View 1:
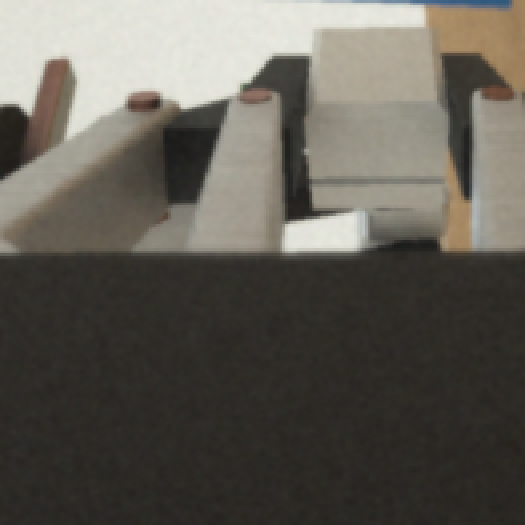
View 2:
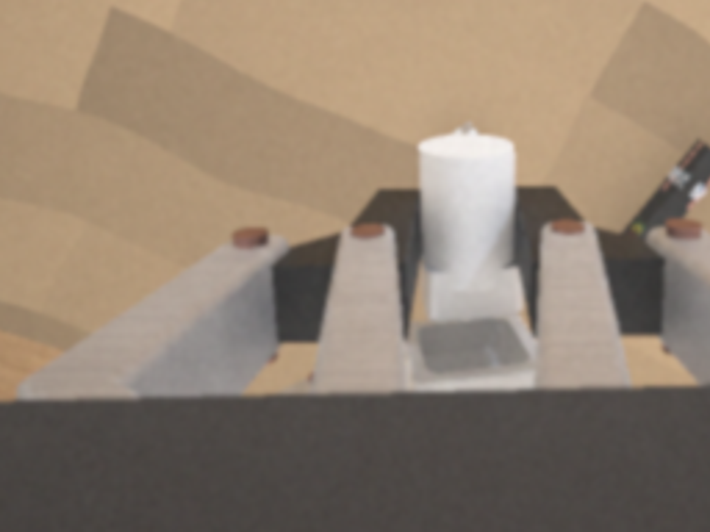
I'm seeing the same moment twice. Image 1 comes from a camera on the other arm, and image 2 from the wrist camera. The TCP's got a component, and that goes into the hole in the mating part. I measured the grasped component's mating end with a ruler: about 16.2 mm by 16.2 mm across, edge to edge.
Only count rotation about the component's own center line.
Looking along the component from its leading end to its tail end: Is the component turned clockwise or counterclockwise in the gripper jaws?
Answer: Clockwise

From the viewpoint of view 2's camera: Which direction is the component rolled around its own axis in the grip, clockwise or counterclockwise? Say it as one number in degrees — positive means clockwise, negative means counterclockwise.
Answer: -8

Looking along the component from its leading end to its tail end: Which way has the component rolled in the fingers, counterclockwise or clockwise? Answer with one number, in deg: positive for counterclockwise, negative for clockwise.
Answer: -8
